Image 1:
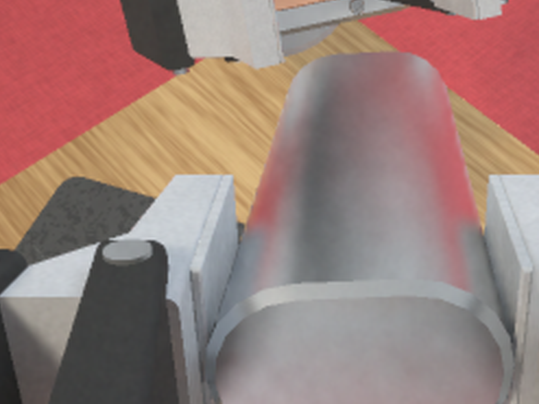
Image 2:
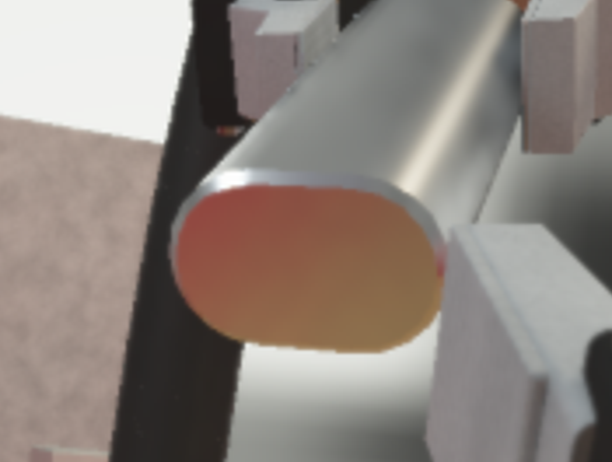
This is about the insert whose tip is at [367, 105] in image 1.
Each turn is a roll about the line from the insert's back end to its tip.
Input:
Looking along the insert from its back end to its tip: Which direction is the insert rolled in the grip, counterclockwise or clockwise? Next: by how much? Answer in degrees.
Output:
3 deg counterclockwise
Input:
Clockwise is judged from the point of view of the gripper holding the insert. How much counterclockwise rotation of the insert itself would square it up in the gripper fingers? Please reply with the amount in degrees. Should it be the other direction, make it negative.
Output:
-3
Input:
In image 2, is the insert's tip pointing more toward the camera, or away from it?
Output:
toward
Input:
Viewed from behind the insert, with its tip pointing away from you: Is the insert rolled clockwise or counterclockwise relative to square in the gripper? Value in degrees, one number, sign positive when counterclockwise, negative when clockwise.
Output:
3
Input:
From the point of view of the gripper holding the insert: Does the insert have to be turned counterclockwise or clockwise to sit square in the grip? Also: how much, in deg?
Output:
3 deg clockwise
